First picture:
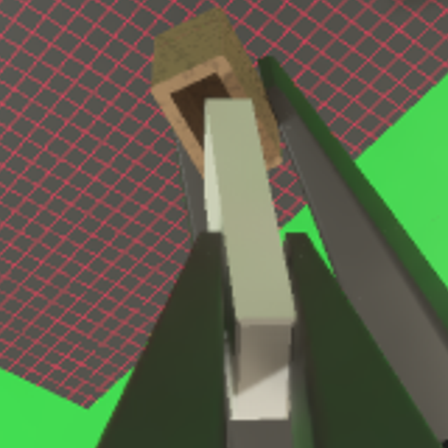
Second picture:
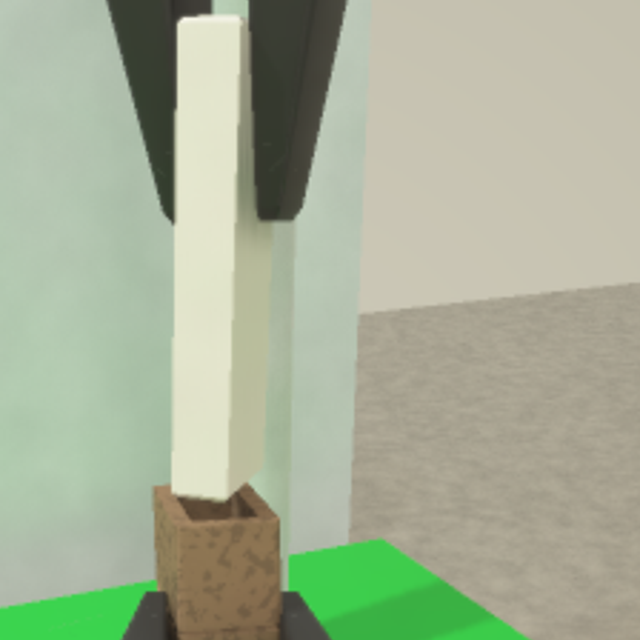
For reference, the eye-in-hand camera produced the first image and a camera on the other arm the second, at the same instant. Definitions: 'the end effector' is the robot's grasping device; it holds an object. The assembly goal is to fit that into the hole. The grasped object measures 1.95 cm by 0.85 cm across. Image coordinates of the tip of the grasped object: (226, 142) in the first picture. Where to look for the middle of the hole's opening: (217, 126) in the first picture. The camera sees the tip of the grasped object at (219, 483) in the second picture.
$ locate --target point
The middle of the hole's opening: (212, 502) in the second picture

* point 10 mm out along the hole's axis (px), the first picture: (219, 152)
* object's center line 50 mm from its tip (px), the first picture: (253, 308)
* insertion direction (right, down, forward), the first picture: [-0.01, -0.52, 0.86]
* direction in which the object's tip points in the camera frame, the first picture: [-0.06, -0.53, 0.84]
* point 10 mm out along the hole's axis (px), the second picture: (211, 439)
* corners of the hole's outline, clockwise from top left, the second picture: (170, 488), (231, 484), (259, 517), (191, 521)
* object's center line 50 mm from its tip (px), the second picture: (228, 138)
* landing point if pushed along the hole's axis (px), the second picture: (219, 505)
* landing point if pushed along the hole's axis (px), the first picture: (226, 133)

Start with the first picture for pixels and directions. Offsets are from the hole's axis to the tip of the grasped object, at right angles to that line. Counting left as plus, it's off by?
-2 mm

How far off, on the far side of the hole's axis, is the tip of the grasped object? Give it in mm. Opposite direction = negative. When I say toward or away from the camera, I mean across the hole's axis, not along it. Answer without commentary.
2

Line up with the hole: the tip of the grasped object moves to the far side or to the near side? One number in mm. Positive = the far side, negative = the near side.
-2

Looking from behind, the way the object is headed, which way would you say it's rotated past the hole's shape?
Clockwise.

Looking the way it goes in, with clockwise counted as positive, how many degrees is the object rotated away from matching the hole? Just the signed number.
+28.3

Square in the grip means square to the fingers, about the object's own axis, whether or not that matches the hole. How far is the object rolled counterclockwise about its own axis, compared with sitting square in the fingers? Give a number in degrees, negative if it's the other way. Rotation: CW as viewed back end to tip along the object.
-0.1

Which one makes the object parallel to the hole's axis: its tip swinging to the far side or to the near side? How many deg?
far side, 1.3°

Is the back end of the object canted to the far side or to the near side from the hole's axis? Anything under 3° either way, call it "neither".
neither

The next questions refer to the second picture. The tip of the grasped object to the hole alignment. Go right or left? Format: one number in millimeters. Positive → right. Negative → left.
-1

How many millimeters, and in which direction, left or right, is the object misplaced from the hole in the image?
1 mm, right
